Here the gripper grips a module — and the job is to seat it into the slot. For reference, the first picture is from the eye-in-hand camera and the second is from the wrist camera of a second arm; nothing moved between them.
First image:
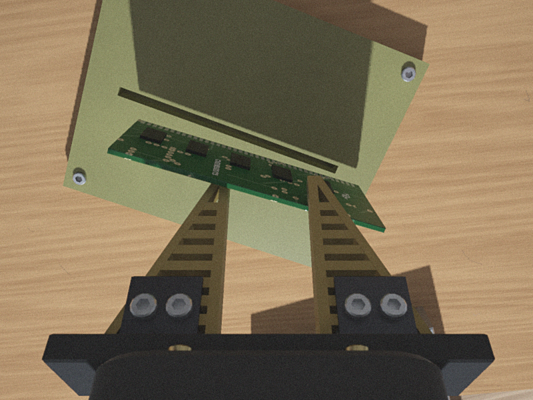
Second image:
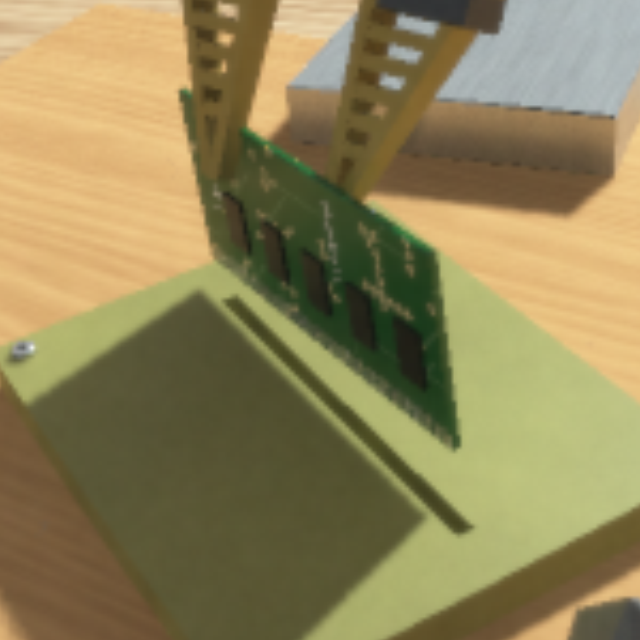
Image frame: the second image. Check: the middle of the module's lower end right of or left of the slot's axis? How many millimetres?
Left, 0.5 mm

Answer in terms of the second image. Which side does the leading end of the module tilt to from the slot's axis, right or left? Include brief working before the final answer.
Leading end at (322, 342)
30 mm back along its center line: (296, 195)
If it were straight, that would be at (304, 195)
The difference has a component of 7.5 px left
At about 6.02 px/mm, that's 7.5 / 6.02 = 1.2 mm
Its rear end leans asin(1.2 / 30) = 2° that way, so its leading end points right
So: Right

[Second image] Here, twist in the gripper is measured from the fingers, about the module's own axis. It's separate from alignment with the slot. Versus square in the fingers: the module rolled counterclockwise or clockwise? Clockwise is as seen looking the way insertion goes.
Clockwise

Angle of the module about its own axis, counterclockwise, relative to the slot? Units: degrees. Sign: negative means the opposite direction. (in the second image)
+2

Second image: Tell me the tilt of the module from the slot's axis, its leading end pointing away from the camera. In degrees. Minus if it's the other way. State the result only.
-1

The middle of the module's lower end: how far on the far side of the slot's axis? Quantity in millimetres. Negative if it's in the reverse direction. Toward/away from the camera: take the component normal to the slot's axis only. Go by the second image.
+10.2

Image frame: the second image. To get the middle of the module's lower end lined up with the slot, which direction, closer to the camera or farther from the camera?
Closer

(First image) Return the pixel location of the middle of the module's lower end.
(251, 155)

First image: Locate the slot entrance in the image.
(231, 131)

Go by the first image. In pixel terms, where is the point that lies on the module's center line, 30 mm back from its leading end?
(252, 184)

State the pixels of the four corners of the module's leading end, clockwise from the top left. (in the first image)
(144, 120), (353, 183), (352, 187), (143, 125)

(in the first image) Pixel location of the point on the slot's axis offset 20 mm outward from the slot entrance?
(226, 147)

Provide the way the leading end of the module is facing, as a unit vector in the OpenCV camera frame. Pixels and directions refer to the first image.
[-0.04, -0.37, 0.93]

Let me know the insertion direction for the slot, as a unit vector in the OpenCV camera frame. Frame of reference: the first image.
[0.00, -0.39, 0.92]

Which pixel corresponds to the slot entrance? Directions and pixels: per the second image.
(333, 402)

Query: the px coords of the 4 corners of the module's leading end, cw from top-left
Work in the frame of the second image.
(217, 261), (224, 258), (454, 442), (446, 447)

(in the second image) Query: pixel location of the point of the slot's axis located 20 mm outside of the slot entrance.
(320, 307)

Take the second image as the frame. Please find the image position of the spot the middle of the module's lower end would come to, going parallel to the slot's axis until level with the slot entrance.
(326, 368)

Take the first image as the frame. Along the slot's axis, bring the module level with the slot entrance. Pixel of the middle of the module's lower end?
(252, 150)
